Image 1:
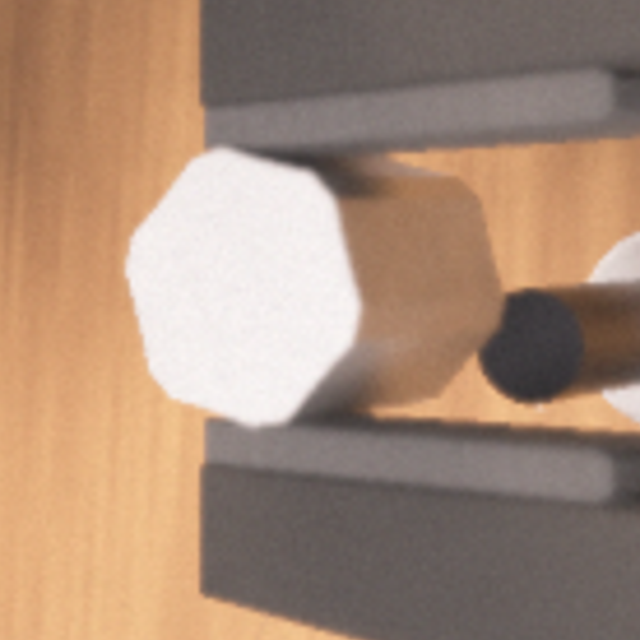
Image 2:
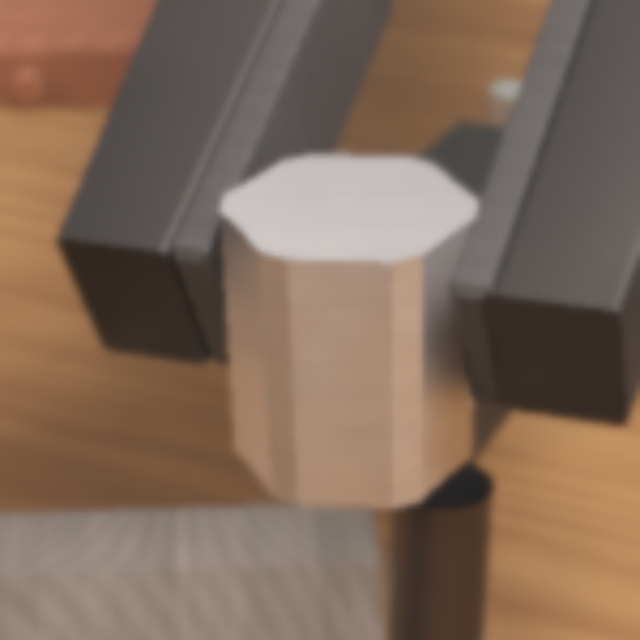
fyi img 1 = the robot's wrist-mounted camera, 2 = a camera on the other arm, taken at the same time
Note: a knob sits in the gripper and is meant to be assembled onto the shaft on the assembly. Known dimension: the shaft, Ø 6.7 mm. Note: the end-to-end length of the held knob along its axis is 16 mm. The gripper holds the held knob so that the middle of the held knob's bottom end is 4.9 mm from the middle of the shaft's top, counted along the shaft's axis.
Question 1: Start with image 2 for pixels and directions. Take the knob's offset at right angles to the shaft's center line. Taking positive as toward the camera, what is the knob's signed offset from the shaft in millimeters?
+4.5 mm
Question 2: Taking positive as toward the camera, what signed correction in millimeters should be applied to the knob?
-4.5 mm
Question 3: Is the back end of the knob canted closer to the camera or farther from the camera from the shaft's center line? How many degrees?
Closer, 3 deg
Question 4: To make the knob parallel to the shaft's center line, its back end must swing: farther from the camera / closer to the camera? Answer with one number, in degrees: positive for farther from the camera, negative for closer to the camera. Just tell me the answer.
3
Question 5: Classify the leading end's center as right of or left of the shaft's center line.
Left
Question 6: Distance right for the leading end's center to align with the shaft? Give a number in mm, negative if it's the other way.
5.6
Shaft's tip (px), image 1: (529, 346)
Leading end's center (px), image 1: (395, 279)
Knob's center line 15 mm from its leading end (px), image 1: (249, 287)
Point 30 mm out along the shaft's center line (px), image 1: (274, 379)
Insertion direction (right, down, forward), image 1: [0.46, -0.03, 0.88]
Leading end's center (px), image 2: (354, 448)
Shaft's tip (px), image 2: (442, 483)
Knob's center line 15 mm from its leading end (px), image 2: (349, 222)
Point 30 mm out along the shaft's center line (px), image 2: (462, 13)
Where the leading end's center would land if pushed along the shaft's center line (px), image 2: (353, 517)
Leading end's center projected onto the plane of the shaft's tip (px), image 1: (433, 277)
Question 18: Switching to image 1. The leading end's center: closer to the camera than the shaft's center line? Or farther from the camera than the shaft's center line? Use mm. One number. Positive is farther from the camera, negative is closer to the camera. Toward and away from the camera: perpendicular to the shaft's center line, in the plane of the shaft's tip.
5.7
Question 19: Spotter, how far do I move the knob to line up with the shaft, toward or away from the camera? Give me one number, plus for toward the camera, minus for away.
+5.7 mm
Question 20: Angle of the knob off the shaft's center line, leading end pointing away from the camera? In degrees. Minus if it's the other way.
-4
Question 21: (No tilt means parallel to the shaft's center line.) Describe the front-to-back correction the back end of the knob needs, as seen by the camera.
Leaning toward the camera
